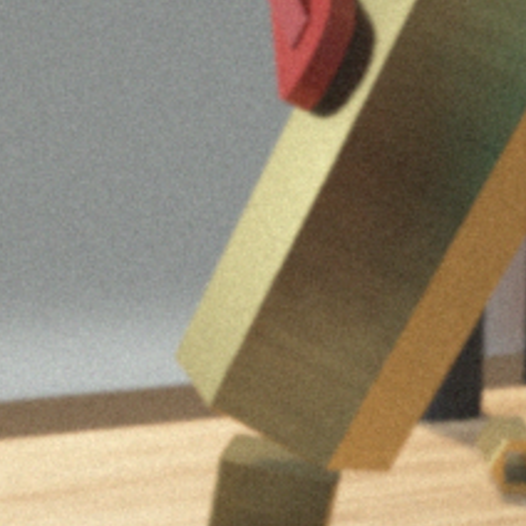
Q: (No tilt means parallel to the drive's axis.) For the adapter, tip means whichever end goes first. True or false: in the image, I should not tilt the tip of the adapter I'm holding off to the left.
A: True
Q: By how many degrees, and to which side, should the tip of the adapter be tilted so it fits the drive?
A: 17° to the right
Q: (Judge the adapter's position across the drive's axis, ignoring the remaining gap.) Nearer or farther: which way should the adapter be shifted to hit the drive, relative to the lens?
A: Farther
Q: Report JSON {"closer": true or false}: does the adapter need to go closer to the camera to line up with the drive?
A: {"closer": false}
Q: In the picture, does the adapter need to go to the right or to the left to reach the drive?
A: It needs to go to the right.
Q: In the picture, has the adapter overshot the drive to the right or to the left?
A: It has overshot to the left.
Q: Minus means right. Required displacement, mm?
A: -1 mm
